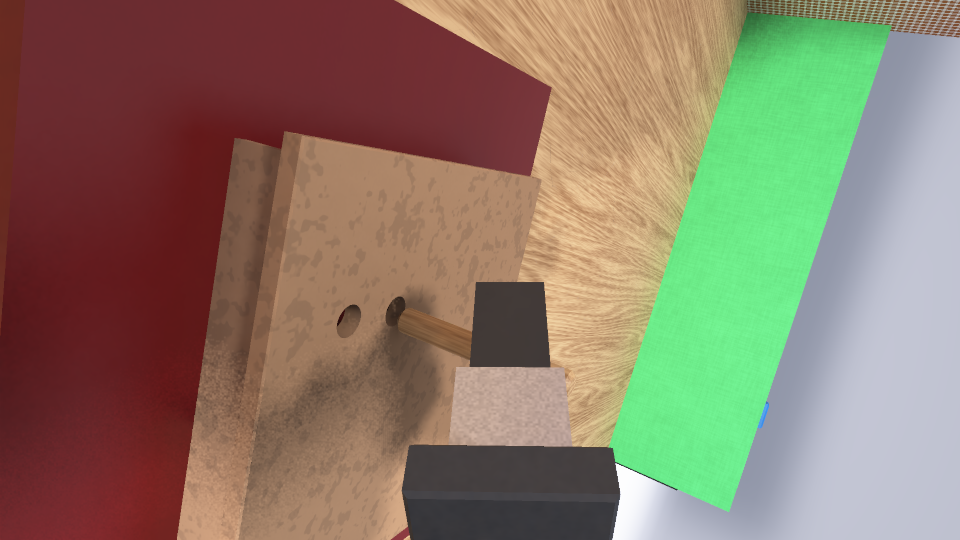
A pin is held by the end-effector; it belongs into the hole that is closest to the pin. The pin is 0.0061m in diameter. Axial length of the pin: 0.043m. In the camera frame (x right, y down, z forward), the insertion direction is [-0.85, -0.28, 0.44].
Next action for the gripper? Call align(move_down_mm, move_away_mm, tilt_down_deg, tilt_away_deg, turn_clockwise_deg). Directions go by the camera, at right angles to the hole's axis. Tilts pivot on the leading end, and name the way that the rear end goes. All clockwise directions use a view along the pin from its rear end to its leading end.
align(-1.0, -3.9, 0, 0, 0)
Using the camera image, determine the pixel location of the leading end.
(402, 318)
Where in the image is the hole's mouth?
(395, 311)
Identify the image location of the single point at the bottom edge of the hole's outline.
(389, 326)
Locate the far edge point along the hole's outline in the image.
(403, 314)
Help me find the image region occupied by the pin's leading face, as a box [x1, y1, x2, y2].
[397, 310, 408, 327]
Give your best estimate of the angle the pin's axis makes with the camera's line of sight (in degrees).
58.9
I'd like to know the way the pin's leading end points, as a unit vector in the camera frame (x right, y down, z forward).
[-0.85, -0.28, 0.44]
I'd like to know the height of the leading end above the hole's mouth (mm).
0.2
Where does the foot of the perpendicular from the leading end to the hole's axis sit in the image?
(396, 311)
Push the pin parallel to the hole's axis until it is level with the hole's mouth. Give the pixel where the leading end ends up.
(402, 318)
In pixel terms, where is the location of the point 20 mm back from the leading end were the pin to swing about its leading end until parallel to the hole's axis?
(475, 347)
